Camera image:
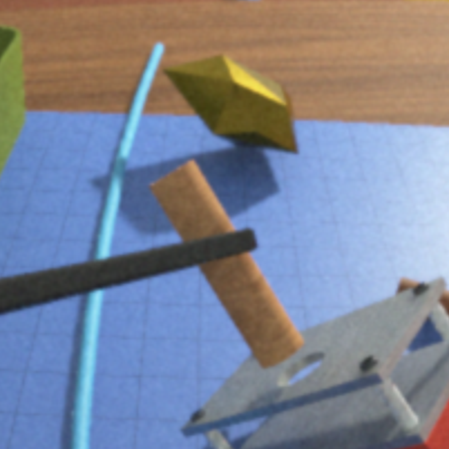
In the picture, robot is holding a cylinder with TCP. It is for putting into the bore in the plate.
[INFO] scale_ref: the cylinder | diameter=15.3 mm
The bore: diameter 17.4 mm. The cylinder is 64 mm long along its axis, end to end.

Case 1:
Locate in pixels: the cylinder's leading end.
(282, 353)

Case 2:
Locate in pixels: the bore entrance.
(301, 368)

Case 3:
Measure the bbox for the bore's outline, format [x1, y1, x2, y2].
[277, 351, 324, 386]

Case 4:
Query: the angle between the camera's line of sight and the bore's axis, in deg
73

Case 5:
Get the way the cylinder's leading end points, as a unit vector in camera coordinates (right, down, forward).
[0.51, 0.85, 0.10]

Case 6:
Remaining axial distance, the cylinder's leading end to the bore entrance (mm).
7.2 mm

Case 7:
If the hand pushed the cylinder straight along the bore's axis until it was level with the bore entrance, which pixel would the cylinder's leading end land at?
(295, 372)

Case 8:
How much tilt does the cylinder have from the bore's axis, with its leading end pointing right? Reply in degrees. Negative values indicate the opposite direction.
-3

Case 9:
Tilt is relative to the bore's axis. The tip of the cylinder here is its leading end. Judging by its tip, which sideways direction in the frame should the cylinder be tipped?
Right
